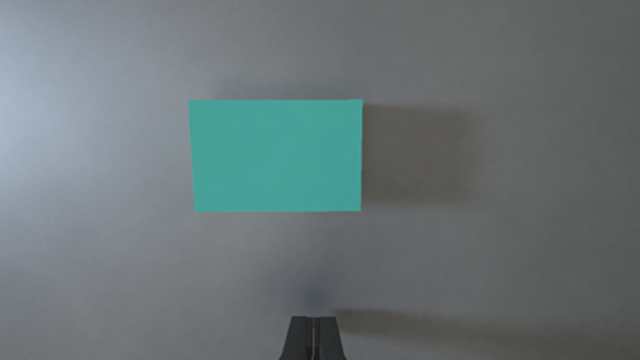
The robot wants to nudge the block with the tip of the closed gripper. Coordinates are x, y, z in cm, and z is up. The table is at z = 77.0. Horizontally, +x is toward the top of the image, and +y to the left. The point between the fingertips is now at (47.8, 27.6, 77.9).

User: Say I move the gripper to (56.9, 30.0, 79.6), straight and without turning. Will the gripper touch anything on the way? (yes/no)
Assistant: yes
